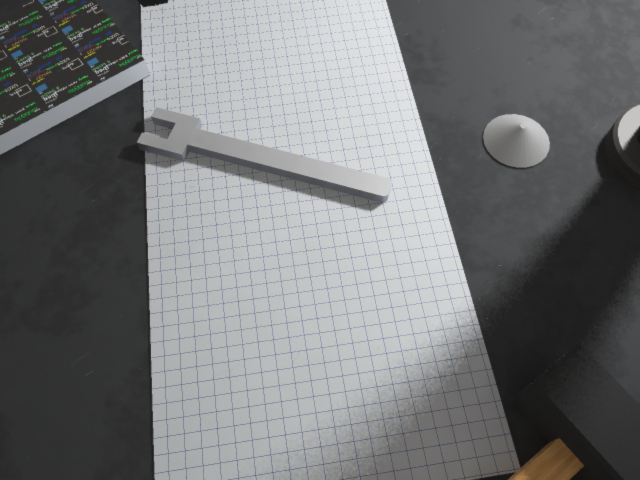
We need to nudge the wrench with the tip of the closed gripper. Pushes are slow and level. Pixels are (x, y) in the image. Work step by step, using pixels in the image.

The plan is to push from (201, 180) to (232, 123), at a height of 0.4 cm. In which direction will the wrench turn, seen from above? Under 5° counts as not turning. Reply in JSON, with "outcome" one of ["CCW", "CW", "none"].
Center of mass: (254, 156)
Looking along the push, its line passes 3.3 cm left of the center of mass.
Pushing on the left turns it clockwise.
Answer: {"outcome": "CW"}
